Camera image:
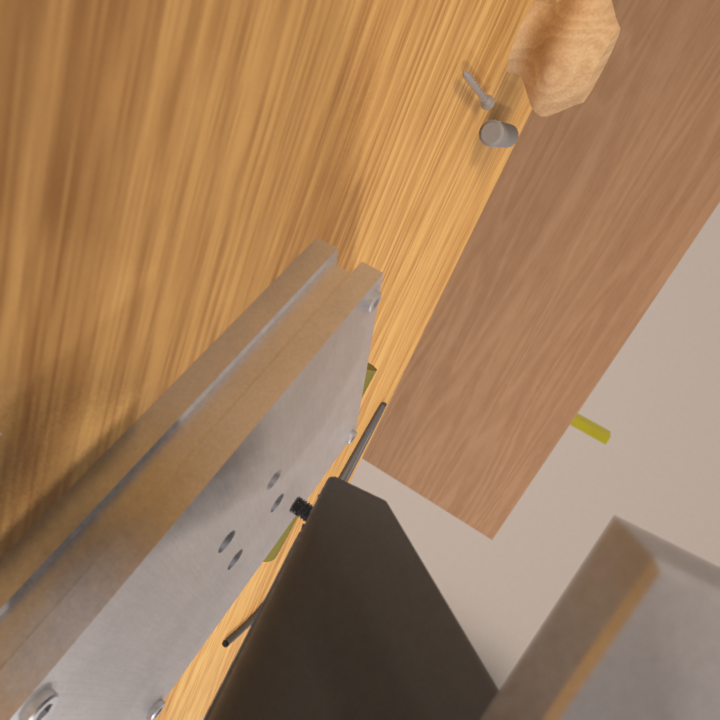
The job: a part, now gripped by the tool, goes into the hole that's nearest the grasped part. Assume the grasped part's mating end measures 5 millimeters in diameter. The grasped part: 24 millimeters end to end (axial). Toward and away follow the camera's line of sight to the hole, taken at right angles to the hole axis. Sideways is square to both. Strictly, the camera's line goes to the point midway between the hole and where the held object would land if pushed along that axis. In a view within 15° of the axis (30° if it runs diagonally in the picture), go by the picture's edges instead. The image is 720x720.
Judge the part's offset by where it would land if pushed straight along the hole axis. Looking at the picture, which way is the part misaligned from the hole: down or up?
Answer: Down
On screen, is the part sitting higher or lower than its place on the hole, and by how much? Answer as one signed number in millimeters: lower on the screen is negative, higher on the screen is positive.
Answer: -2.2 mm
